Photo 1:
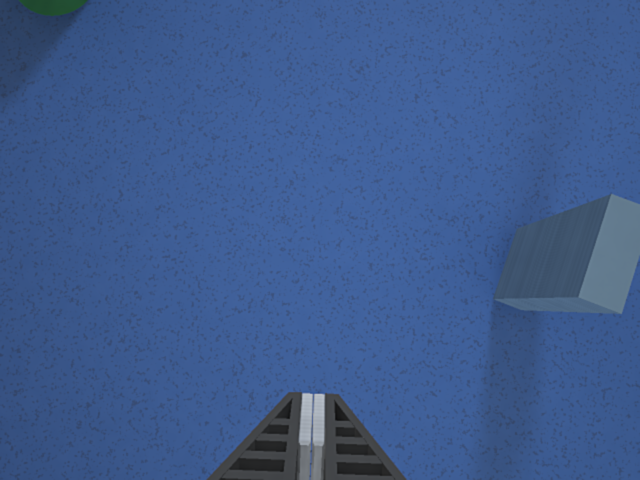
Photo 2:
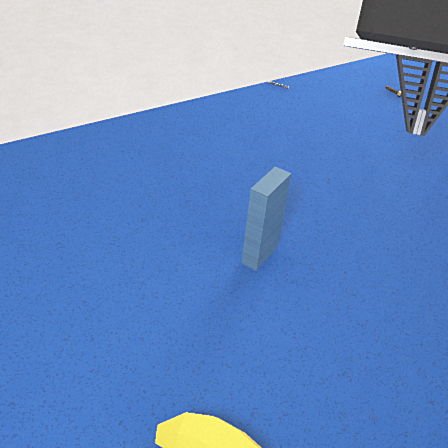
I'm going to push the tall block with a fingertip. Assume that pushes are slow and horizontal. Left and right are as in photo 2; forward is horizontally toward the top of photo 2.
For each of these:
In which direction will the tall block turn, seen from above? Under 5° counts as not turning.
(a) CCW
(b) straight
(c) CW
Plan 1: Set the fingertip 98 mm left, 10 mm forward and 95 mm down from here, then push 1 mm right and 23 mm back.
c
